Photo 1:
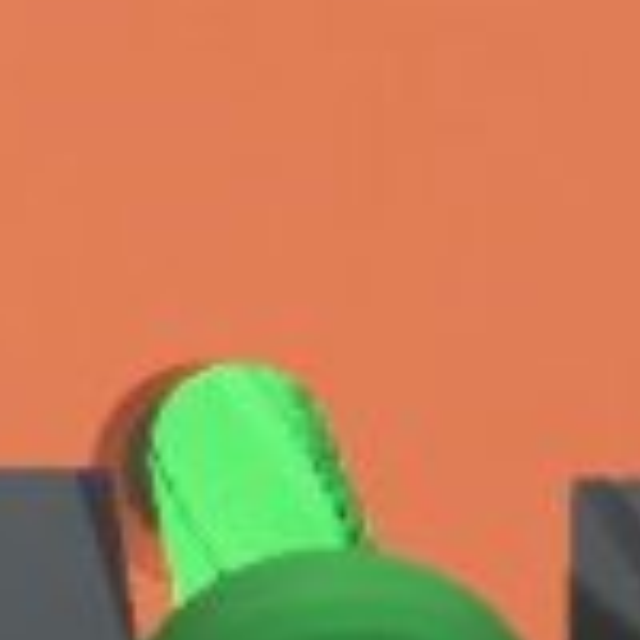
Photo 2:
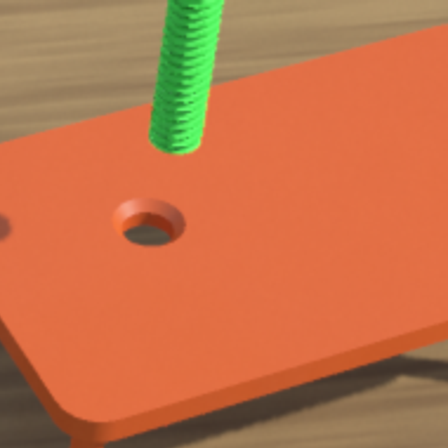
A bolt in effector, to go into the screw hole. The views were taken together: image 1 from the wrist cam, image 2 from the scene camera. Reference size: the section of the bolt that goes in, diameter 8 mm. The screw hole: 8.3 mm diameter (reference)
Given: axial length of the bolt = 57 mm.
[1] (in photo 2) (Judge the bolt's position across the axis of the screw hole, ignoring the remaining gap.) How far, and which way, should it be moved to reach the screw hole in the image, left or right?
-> 1.9 mm left

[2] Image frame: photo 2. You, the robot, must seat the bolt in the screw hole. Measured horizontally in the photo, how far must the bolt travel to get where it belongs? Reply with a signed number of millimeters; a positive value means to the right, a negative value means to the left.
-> -1.9 mm

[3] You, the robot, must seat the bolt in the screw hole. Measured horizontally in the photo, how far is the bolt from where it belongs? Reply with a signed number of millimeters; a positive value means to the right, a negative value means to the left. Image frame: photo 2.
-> +1.9 mm

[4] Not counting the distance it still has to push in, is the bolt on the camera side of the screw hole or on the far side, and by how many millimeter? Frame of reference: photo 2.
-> On the camera side, 5.7 mm.
